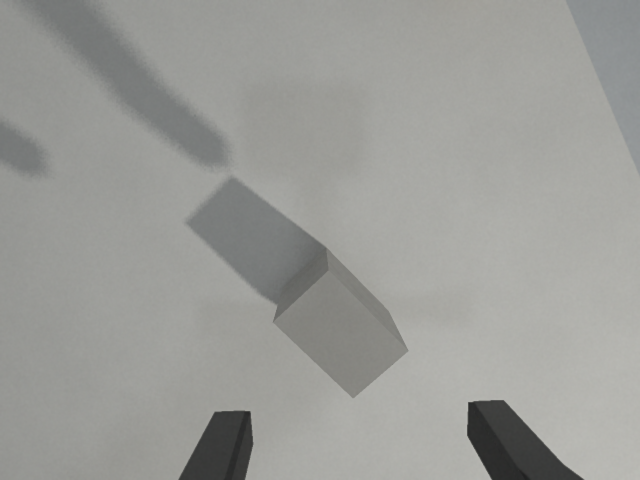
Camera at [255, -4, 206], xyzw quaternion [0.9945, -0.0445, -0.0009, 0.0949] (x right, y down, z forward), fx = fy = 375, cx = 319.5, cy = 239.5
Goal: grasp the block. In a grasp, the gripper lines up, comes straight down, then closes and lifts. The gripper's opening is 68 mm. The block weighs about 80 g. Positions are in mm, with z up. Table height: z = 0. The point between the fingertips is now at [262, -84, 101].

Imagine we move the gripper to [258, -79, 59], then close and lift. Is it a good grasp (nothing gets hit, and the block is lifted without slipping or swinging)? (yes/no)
no

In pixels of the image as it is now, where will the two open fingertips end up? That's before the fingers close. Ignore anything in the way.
[258, 350] and [418, 344]
